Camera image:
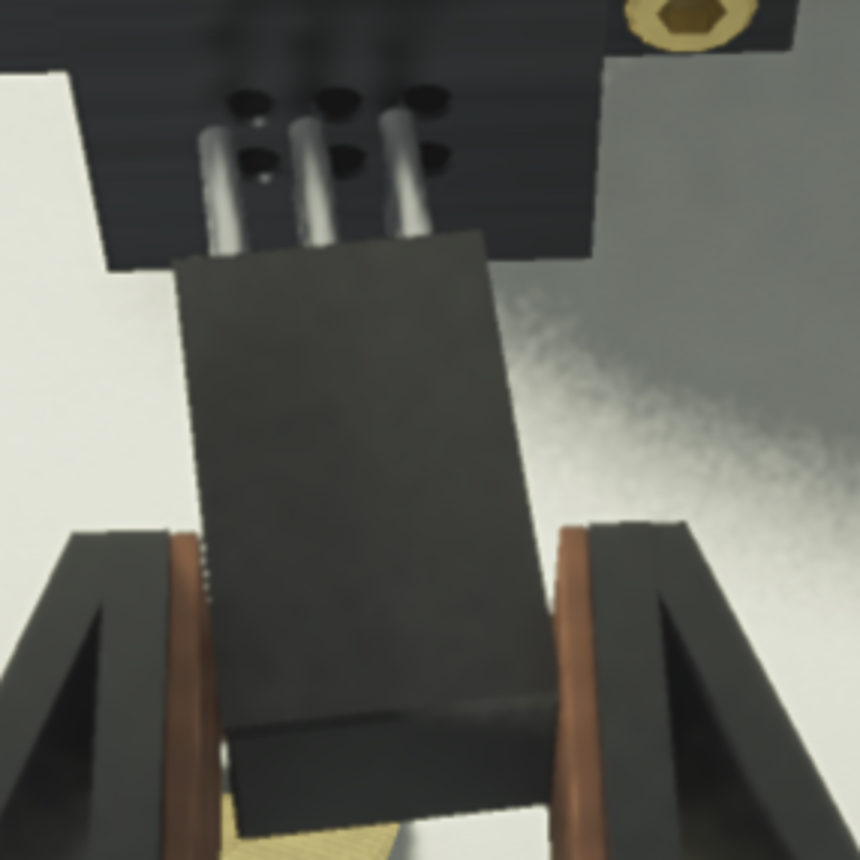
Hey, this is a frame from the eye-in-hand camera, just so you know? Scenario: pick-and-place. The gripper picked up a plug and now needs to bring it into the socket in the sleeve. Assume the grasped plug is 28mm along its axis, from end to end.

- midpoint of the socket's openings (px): [340, 134]
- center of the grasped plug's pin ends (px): [308, 160]
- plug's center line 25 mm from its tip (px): [386, 704]
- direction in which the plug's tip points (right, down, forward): [-0.13, -0.87, 0.48]
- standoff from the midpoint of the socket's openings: 2.2 mm
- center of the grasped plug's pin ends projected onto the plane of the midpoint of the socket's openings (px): [308, 115]
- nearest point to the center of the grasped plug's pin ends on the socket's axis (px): [340, 178]

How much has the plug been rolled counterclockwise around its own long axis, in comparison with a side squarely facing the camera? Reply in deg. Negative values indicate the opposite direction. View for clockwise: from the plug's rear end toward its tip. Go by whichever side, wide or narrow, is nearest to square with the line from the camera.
-3.5

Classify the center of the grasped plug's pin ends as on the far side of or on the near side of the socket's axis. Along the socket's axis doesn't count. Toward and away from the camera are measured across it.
near side

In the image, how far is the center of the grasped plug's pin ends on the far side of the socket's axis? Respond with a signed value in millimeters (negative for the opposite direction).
-1.1

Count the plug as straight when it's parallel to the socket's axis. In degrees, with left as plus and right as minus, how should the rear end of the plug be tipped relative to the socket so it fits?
+6.1°

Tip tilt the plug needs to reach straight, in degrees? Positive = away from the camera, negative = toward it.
-2.3°

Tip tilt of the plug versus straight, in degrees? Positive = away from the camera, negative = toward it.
+2.3°

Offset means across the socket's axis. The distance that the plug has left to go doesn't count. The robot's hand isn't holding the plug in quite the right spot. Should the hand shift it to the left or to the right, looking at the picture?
It should shift it to the right.

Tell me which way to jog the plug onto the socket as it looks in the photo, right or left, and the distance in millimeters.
Right, 1.3 millimeters
